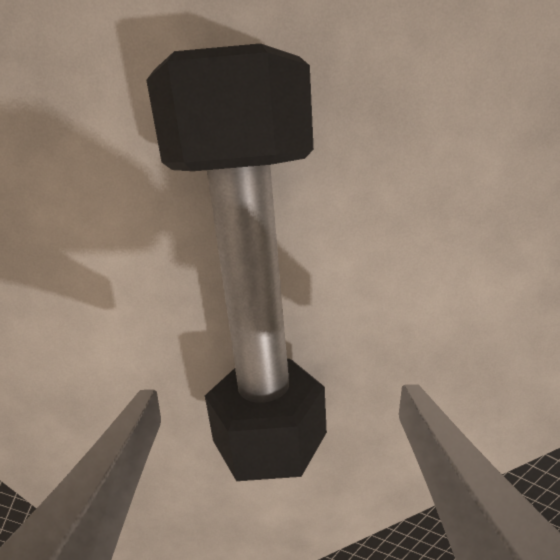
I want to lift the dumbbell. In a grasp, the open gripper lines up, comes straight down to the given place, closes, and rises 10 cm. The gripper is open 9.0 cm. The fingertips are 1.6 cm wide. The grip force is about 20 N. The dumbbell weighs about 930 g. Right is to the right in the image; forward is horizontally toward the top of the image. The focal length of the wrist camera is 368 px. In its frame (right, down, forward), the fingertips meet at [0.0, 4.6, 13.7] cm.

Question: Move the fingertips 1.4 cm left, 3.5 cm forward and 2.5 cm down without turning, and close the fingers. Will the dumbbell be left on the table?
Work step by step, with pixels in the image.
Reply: Open fingertips: [133, 293] and [356, 289]
Their height above the table: 3.2 cm
Way in: clear.
The fingers overlap it by 0.4 cm from their tips.
They meet a corner or a slope.
That's too steep for friction to hold.
Answer: Yes.

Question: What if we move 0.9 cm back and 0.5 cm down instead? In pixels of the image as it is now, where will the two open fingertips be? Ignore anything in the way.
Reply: [165, 416] and [393, 411]

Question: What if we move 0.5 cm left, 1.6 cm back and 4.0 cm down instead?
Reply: [177, 378] and [360, 374]

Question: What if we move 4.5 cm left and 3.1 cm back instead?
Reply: [54, 470] and [279, 465]

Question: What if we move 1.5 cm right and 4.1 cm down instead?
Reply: [216, 348] and [405, 344]
